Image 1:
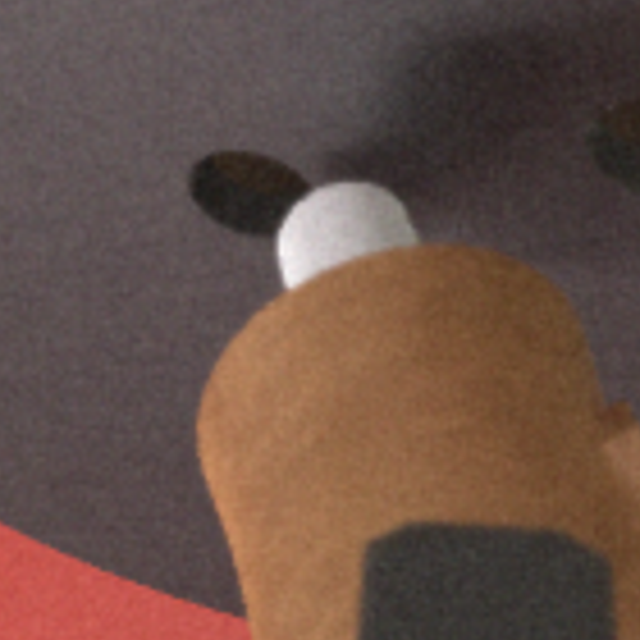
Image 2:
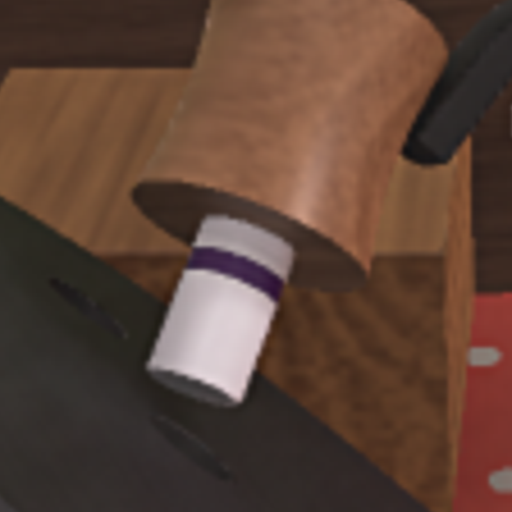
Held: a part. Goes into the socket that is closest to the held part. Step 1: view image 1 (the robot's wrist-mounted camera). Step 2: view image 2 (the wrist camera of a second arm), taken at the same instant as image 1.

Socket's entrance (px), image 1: (252, 196)
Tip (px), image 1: (343, 233)
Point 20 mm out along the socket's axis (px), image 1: (196, 373)
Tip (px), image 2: (193, 387)
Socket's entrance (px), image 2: (191, 447)
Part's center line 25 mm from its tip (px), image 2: (257, 216)
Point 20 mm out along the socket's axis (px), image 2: (288, 325)
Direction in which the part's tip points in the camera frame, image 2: [-0.32, 0.93, -0.18]
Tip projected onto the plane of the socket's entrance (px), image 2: (172, 414)
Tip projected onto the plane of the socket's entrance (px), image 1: (352, 196)
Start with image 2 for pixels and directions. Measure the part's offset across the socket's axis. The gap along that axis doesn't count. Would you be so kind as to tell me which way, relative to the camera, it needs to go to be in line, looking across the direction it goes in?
Toward the camera
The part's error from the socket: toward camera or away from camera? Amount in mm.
Away from camera, 9.7 mm.
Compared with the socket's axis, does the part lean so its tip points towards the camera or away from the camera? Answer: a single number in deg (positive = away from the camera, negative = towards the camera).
-21
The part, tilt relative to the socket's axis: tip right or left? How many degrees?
17 degrees right
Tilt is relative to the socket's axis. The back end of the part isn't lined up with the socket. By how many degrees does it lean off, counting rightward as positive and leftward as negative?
-17°
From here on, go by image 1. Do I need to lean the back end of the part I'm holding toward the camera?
No.
